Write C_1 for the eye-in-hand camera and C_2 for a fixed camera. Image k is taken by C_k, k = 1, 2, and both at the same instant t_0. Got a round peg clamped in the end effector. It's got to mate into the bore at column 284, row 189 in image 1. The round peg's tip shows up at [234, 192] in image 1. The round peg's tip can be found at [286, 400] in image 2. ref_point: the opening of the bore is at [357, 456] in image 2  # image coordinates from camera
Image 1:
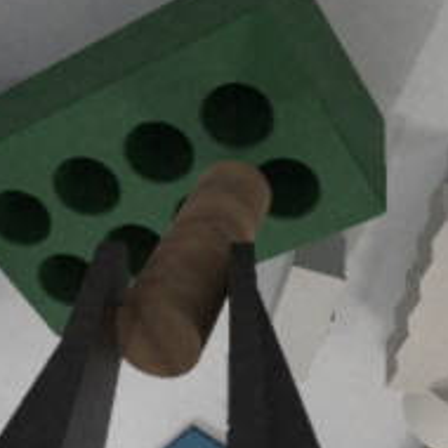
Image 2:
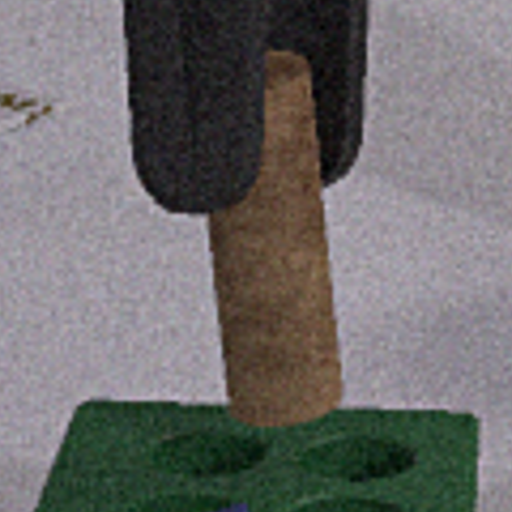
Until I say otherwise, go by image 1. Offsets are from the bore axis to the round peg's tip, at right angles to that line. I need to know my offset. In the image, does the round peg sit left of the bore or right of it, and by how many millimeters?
Left of it, 10.6 mm
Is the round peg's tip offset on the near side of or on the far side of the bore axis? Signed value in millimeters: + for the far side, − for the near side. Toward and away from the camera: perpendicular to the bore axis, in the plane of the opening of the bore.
-3.7
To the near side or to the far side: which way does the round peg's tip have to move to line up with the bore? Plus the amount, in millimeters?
3.7 mm to the far side
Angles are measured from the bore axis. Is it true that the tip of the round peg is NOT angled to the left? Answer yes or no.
yes
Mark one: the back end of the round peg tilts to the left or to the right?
left
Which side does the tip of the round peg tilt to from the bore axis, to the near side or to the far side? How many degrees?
3.3° to the far side
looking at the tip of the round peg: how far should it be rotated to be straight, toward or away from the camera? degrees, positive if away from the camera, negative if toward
-3.3°
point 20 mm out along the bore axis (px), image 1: [275, 242]
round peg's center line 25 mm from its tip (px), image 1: [200, 255]
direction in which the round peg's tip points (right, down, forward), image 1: [0.26, -0.40, 0.88]
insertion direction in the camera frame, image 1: [0.14, -0.48, 0.87]
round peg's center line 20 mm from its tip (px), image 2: [272, 272]
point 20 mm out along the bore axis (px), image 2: [362, 326]
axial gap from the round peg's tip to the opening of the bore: 10.7 mm
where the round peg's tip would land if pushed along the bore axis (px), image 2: [283, 470]
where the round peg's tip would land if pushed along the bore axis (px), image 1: [241, 166]
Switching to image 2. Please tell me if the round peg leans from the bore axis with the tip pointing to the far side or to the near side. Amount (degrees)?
2.9° to the far side
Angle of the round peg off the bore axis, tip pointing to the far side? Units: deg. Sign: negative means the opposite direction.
2.9
